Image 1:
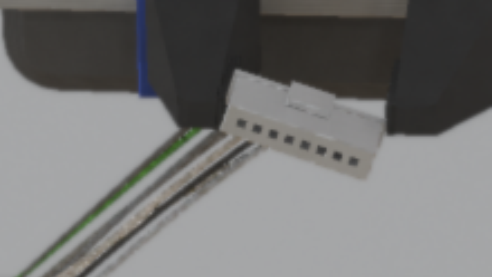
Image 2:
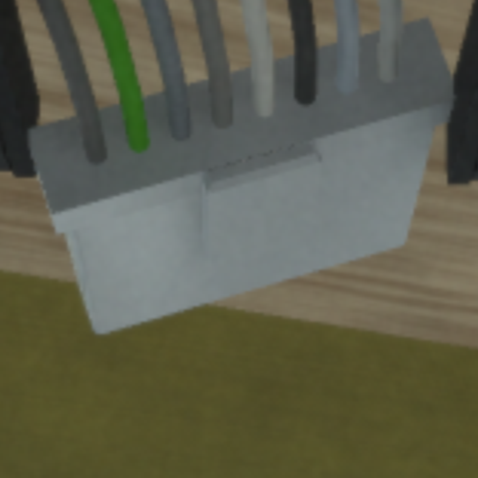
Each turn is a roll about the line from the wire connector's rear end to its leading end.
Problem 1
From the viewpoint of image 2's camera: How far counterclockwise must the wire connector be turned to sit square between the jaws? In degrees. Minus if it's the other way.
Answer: -19
